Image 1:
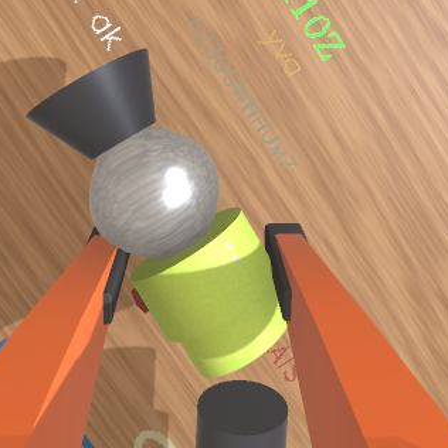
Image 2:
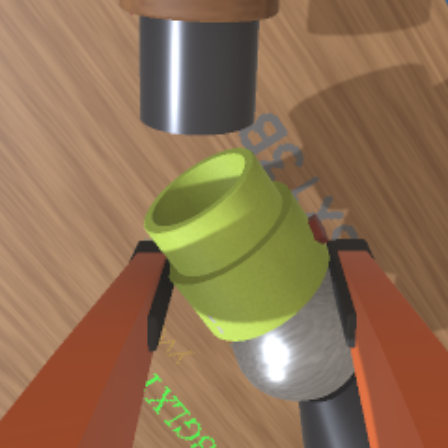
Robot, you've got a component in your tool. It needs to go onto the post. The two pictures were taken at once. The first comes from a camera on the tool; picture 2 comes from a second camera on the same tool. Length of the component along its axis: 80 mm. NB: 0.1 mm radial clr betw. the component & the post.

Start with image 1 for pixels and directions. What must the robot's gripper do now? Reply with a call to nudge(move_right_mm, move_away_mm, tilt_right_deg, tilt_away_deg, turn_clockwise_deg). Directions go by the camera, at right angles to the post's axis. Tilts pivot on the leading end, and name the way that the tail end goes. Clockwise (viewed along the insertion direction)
nudge(0.4, -2.2, 34, -1, 0)
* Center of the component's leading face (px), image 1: (244, 339)
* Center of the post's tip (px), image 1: (242, 405)
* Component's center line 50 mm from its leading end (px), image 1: (147, 179)
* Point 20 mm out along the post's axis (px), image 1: (246, 334)
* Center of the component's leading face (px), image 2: (198, 188)
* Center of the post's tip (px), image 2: (198, 116)
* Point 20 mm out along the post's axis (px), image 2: (196, 202)
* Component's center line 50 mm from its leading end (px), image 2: (306, 337)
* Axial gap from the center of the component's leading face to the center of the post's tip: 17 mm
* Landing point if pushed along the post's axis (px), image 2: (199, 113)
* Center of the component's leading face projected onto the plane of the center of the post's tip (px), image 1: (241, 400)

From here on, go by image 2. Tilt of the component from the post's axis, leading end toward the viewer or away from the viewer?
Toward

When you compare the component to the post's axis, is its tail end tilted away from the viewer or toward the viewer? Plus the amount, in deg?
Away, 2°
